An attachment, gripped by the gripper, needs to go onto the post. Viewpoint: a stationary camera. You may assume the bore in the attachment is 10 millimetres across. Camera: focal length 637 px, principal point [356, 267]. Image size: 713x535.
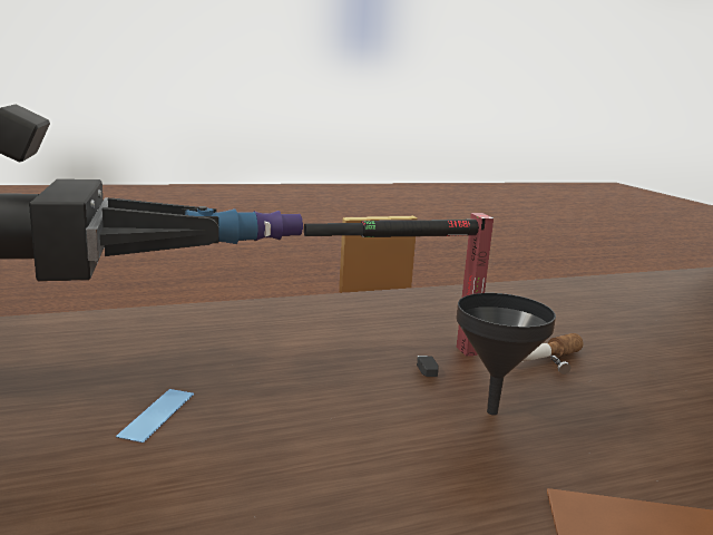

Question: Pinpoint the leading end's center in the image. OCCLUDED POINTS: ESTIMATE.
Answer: [299, 224]
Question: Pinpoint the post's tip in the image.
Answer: [305, 229]
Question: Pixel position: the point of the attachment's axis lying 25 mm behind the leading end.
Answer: [265, 225]
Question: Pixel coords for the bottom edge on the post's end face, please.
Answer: [305, 236]
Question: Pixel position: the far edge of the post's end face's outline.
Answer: [303, 229]
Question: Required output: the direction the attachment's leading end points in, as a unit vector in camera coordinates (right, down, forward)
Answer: [0.93, -0.05, 0.36]
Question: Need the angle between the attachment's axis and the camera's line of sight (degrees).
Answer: 74
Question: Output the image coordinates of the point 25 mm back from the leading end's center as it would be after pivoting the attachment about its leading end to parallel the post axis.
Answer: [264, 225]
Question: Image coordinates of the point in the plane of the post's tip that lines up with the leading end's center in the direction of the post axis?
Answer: [303, 224]
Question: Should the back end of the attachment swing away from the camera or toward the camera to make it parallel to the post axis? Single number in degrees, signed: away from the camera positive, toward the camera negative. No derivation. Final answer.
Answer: +4
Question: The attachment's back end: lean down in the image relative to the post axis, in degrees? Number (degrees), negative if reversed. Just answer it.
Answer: +1
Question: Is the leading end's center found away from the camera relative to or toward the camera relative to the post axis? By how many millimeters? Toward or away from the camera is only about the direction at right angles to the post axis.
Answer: Hard to tell from this view: probably between 8 mm toward and 7 mm away. I'd look again from closer, or from another side.
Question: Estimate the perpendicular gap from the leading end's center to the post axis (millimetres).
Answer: 5
